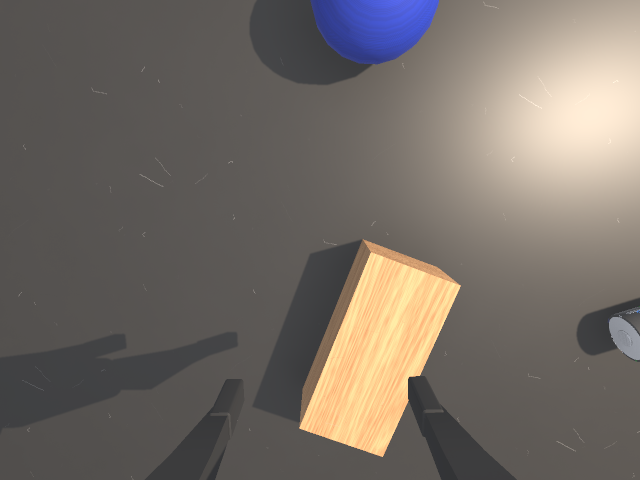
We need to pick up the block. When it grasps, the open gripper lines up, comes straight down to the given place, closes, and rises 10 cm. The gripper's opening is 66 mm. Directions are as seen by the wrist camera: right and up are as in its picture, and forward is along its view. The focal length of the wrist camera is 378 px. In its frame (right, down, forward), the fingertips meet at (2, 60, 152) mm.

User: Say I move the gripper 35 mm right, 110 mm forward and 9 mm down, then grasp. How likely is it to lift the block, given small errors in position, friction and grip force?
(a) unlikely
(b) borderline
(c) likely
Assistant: a
